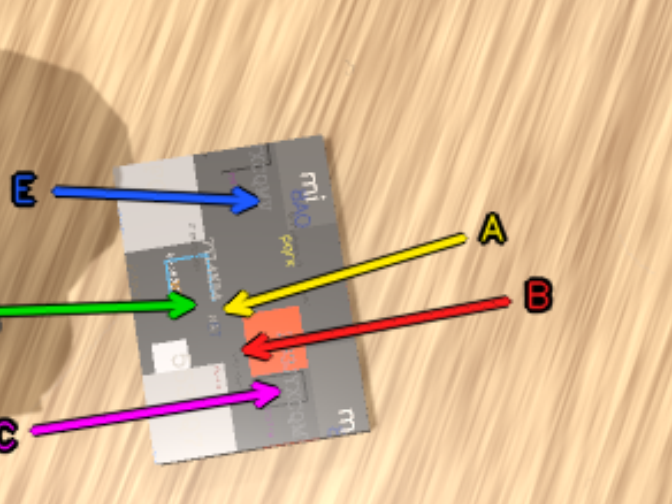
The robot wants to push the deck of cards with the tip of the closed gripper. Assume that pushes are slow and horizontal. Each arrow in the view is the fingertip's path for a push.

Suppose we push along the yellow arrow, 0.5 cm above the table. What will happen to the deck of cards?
It slides along with almost no turn.
